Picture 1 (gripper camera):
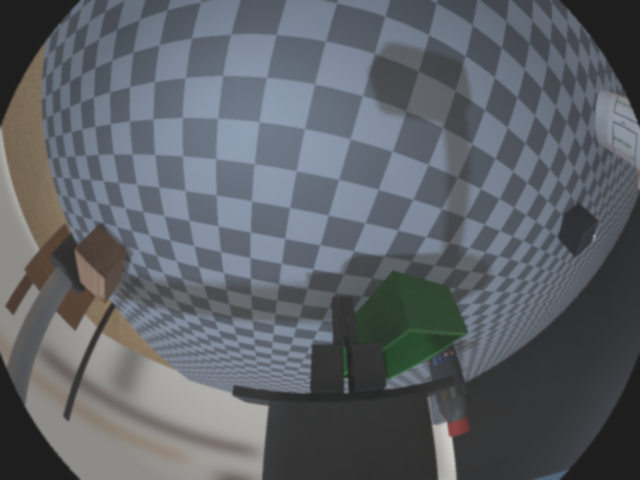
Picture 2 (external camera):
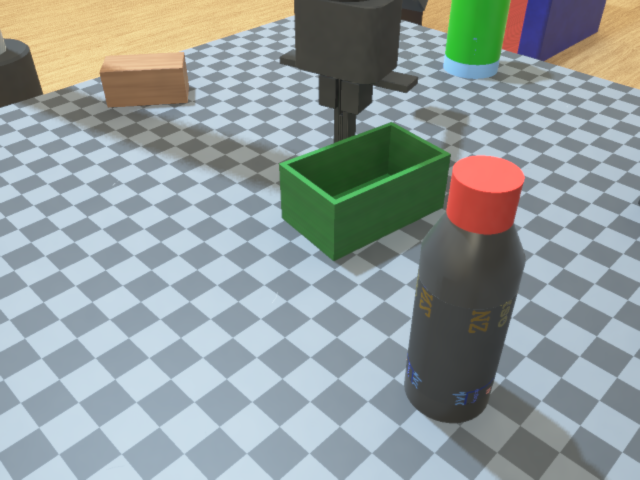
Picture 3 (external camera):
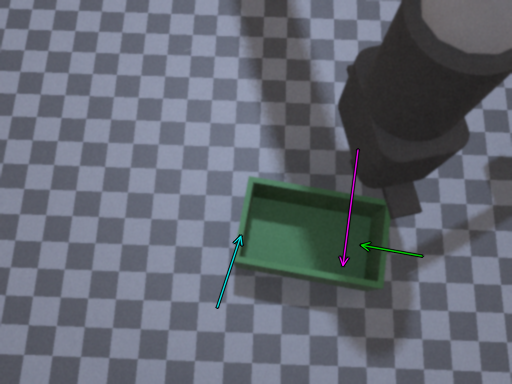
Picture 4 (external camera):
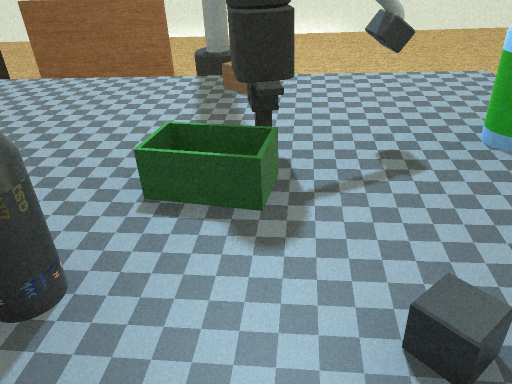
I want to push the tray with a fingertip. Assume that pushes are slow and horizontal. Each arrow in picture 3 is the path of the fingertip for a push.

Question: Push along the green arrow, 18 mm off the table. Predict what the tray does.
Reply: It slides along with almost no turn.
